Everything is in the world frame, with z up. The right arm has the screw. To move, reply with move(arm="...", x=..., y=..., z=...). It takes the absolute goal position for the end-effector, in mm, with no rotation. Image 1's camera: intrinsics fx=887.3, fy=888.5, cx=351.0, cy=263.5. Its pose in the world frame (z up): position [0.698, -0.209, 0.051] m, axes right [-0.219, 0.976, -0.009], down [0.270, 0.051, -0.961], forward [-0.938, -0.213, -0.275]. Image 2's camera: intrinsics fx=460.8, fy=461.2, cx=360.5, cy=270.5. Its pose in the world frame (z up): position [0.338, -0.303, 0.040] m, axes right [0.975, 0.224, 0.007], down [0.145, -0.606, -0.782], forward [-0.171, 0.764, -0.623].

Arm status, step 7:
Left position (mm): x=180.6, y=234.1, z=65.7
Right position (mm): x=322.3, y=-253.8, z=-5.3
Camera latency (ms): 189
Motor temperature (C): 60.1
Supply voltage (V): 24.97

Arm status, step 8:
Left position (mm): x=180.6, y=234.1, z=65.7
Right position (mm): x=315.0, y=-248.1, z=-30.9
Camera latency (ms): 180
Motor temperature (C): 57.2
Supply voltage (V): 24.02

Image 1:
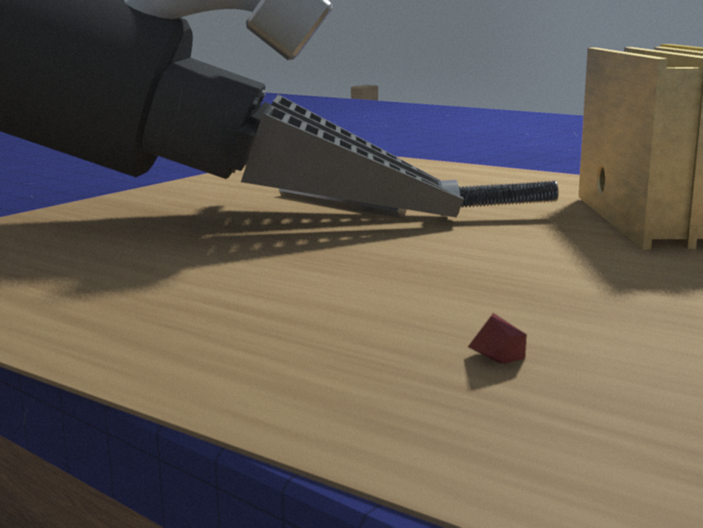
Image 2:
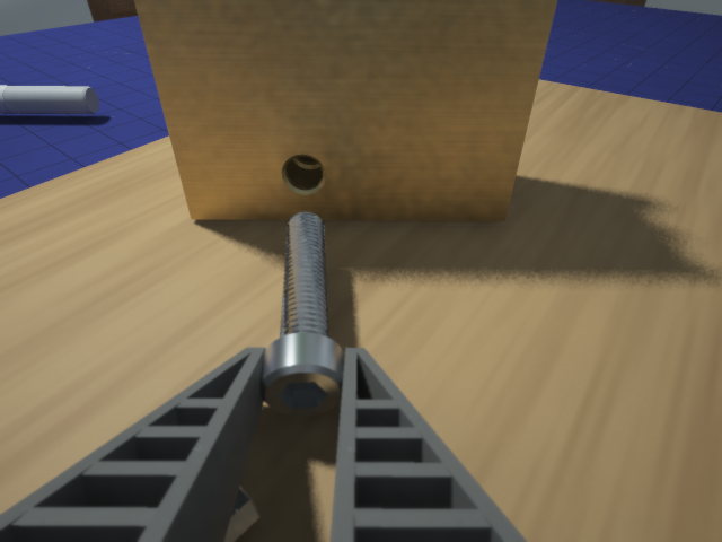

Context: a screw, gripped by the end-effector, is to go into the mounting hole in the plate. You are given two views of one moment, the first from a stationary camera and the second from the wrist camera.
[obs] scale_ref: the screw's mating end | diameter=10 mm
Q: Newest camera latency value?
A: 180 ms

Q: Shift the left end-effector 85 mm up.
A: move(arm="left", x=180.6, y=234.1, z=150.7)

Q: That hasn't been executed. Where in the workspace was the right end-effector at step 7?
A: x=322.3, y=-253.8, z=-5.3
